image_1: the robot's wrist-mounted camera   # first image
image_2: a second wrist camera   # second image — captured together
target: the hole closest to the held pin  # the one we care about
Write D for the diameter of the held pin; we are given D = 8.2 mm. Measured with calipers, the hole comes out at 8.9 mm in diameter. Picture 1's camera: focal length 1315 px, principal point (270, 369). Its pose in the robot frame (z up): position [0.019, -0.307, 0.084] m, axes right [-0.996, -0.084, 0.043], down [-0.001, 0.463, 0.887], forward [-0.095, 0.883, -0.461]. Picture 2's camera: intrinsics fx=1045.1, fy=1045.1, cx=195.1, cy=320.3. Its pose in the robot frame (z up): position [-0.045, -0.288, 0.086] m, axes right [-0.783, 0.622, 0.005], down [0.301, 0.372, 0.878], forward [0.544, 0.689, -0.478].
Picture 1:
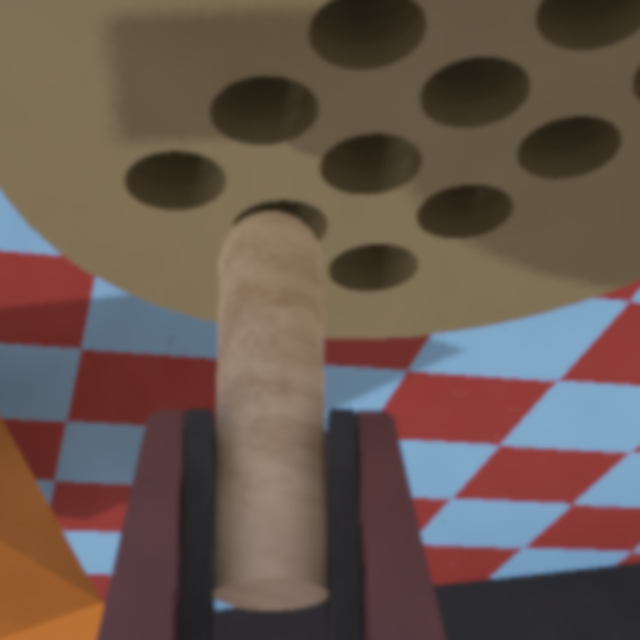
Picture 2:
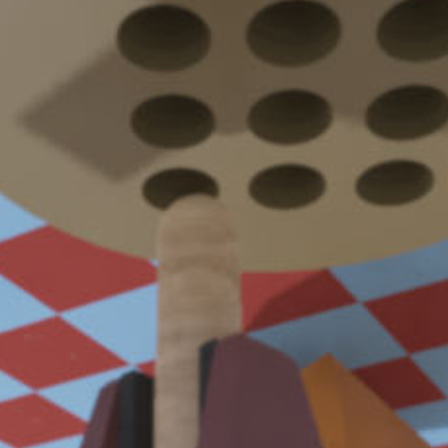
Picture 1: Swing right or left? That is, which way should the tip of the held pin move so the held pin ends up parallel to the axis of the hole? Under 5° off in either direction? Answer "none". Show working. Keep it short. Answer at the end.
Tip at (270, 219)
30 mm back along its center line: (270, 582)
If it were straight, that would be at (289, 577)
The difference has a component of 18.7 px left
At about 14.19 px/mm, that's 18.7 / 14.19 = 1.3 mm
Its tail end leans asin(1.3 / 30) = 2° that way, so its tip points right
So: none
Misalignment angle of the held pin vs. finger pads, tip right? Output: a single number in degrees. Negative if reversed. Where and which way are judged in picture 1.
0
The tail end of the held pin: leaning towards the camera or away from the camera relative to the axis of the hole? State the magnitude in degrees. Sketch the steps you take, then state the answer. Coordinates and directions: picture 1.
If it were straight, the held pin would be seen about 56° from end-on
It's seen about 58° from end-on
Its tail end leans 58 - 56 = 2° away from the camera, so its tip points towards the camera
So: 2° away
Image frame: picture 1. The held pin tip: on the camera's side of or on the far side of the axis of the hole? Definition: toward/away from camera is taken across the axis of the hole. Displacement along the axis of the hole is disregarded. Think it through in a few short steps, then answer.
Picture 1: tip at (270, 219), hole at (264, 111)
Picture 2: tip at (198, 201), hole at (173, 122)
Let g be the gap along the axis, d the offset away from picture 1's camera, and s the offset to the right in picture 1
s ≈ 0.1 mm
In picture 1 it looks 8.6 mm out along the axis: 0.78 g + 0.62 d = 8.6
In picture 2 it looks 2.7 mm across the axis (right is positive): 0.72 d + 0.69 s = 2.7
Solving: g = 8.1 mm, d = 3.7 mm
So: Far side
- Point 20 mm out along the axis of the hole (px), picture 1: (275, 327)
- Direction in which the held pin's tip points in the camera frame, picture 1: [0.00, -0.90, 0.43]
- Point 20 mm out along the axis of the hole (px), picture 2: (171, 290)
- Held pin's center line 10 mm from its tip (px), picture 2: (198, 289)
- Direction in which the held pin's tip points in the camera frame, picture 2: [0.00, -0.90, 0.43]
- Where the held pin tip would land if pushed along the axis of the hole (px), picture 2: (198, 138)
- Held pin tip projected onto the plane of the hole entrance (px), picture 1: (266, 139)
